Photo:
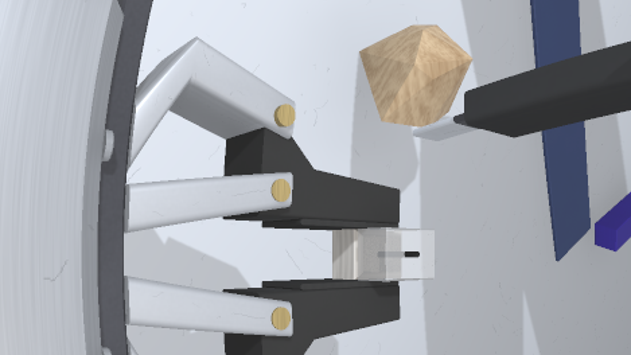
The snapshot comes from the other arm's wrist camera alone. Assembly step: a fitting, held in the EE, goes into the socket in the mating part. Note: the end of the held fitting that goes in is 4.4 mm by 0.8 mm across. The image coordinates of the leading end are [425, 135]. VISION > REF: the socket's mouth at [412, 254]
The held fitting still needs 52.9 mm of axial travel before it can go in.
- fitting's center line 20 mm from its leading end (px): [569, 93]
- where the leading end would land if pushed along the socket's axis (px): [235, 177]
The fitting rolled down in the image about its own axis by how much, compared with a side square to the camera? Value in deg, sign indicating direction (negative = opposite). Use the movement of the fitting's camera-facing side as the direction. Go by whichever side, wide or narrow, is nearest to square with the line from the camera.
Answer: -22
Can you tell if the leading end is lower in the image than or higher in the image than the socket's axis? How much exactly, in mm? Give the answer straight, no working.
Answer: higher, 18.3 mm
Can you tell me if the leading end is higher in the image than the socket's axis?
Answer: yes
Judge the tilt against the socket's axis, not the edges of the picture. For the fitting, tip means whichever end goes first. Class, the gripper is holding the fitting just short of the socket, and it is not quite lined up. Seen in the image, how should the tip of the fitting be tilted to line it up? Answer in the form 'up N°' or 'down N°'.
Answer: up 5°
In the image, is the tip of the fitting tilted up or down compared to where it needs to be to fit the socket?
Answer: down
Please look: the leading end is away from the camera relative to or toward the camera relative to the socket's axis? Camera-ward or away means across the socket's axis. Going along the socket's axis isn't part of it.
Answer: toward
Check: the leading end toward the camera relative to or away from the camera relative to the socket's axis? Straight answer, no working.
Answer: toward
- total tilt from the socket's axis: 5°
